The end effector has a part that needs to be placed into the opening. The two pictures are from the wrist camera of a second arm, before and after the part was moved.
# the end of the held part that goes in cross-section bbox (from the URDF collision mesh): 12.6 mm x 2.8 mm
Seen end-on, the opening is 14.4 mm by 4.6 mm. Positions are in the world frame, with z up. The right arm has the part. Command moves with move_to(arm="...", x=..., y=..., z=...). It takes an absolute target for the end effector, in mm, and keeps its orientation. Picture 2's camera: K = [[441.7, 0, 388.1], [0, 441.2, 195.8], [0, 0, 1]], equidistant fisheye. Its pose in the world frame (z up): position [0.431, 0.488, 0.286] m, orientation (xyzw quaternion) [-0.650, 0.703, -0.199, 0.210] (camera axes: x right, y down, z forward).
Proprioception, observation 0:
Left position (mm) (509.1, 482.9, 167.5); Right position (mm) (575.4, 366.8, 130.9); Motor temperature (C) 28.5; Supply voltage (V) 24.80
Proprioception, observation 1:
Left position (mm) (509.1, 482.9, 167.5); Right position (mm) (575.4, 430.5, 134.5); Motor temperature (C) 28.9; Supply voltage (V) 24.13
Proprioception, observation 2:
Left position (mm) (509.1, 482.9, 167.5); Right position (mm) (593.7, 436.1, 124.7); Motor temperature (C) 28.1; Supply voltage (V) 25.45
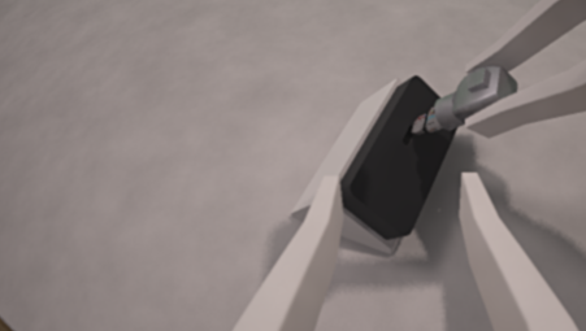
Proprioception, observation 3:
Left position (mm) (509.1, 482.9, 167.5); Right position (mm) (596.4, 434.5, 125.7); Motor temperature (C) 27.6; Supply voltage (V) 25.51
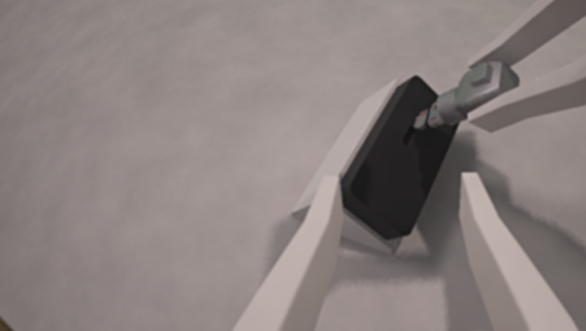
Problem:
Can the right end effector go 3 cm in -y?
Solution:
move_to(arm="right", x=596.4, y=404.5, z=125.7)
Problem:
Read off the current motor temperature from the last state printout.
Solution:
27.6 C
